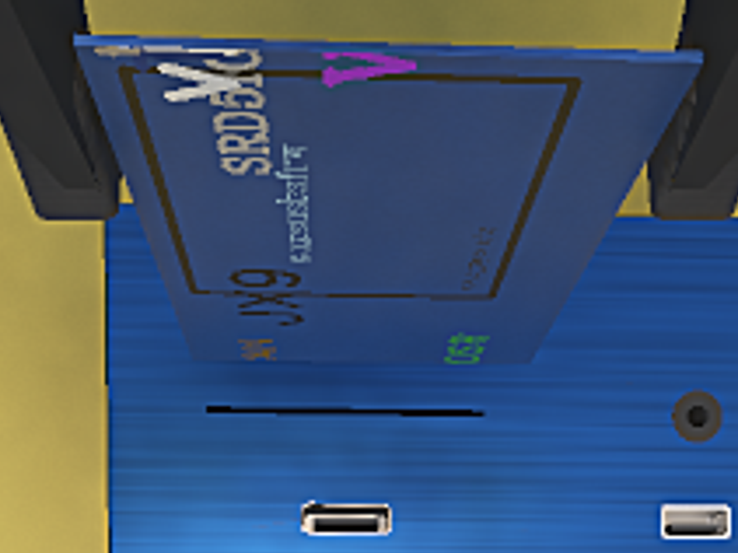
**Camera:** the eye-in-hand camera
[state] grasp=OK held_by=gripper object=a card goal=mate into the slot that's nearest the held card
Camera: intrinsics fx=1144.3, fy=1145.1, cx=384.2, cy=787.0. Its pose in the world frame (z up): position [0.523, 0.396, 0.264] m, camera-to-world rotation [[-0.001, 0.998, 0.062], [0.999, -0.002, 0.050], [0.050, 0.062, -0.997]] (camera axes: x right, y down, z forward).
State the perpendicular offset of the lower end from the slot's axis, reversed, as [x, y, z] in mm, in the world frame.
[-2.4, -1.9, 0.0]
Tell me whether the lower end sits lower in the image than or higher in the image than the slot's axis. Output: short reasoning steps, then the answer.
Lower end at [362, 359], slot at [346, 411]
Gap along the axis ≈ 40.7 mm
Pushed straight in, it lands at [356, 424]
Its miss has a component of 12.3 px toward the bottom of the picture
Scale that way ≈ 5.21 px/mm
Offset = 12.3 / 5.21 = 2.4 mm
Answer: lower
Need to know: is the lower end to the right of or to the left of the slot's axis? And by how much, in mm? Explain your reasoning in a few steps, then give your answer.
Lower end at [362, 359], slot at [346, 411]
Gap along the axis ≈ 40.7 mm
Pushed straight in, it lands at [356, 424]
Its miss has a component of 9.6 px right
Scale that way ≈ 5.11 px/mm
Offset = 9.6 / 5.11 = 1.9 mm
Answer: right, 1.9 mm
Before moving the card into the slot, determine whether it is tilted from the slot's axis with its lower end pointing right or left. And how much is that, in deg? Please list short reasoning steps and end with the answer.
Lower end at [362, 359]
50 mm back along its center line: [375, 226]
If it were straight, that would be at [375, 226]
The difference has a component of 0.0 px left
At about 8.56 px/mm, that's 0.0 / 8.56 = 0.0 mm
Its rear end leans asin(0.0 / 50) = 0° that way
Answer: 0°
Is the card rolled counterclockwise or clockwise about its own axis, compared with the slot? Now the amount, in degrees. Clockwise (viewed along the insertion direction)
0°
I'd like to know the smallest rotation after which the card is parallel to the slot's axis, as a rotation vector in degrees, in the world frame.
[0, 0, 0]
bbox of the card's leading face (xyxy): [201, 354, 521, 364]
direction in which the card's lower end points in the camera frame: [-0.05, -0.06, 1.00]
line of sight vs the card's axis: 17°
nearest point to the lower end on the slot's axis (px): [350, 344]
